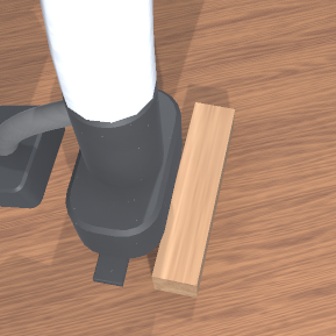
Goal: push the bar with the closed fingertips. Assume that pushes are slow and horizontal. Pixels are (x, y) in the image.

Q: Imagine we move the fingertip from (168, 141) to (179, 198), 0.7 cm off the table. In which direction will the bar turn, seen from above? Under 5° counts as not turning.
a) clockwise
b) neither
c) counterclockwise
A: b
